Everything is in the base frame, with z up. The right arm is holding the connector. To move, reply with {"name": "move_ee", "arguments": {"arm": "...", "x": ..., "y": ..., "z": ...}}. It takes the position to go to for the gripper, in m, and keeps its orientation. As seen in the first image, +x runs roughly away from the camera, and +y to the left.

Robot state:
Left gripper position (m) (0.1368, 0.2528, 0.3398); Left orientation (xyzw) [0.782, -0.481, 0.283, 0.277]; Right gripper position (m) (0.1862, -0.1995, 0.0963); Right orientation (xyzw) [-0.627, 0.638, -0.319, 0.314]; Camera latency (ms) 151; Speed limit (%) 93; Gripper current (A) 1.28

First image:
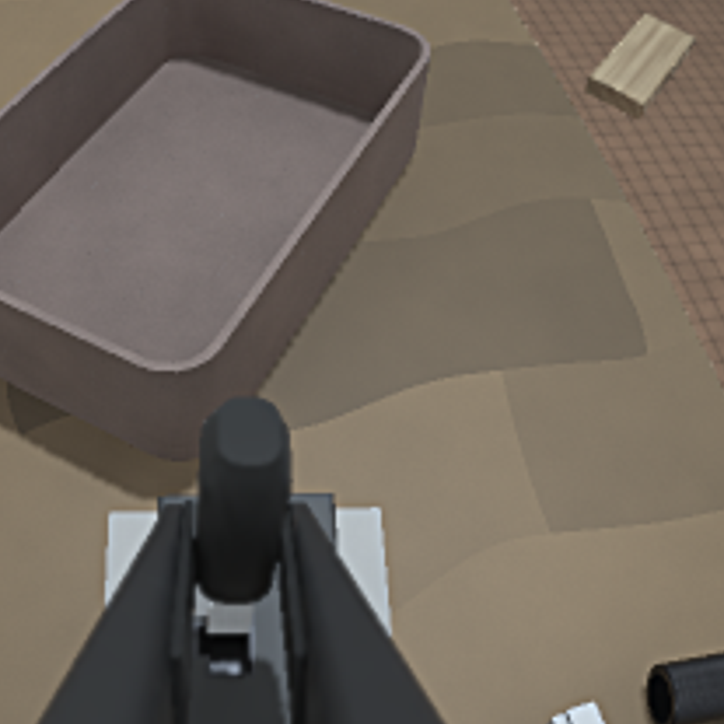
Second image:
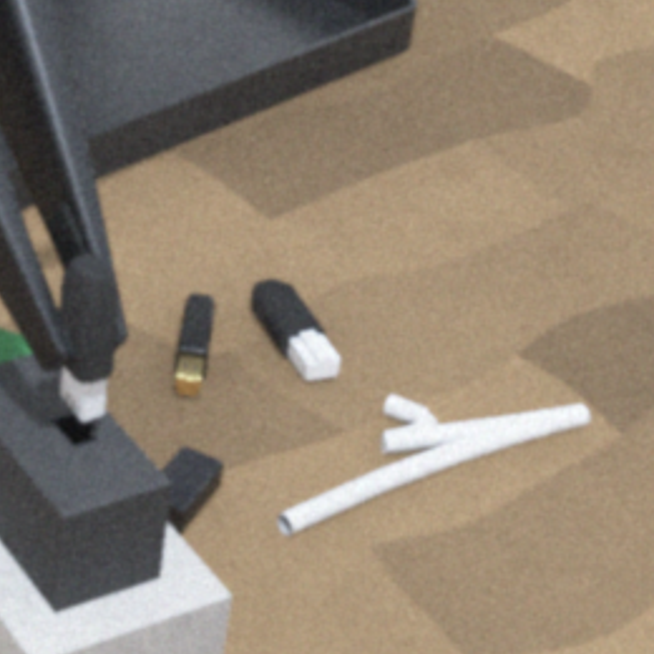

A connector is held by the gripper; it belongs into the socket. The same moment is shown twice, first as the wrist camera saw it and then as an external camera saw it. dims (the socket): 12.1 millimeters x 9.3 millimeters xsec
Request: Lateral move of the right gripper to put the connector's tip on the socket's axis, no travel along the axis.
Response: {"name": "move_ee", "arguments": {"arm": "right", "x": 0.1832, "y": -0.1996, "z": 0.0963}}

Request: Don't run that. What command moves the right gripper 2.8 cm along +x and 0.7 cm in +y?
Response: {"name": "move_ee", "arguments": {"arm": "right", "x": 0.2142, "y": -0.1925, "z": 0.0963}}
